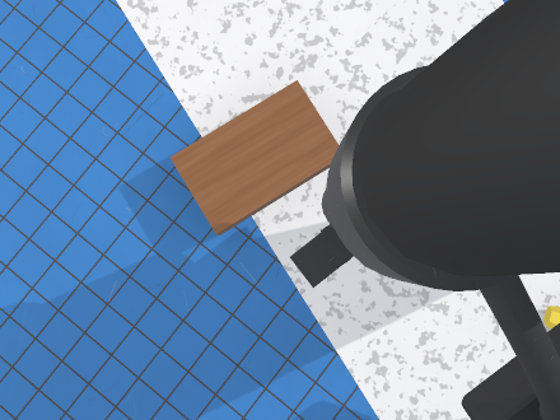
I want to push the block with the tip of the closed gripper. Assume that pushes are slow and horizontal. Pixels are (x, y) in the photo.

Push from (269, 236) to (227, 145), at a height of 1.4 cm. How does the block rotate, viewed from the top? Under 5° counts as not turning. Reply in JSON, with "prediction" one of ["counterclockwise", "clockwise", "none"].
{"prediction": "clockwise"}
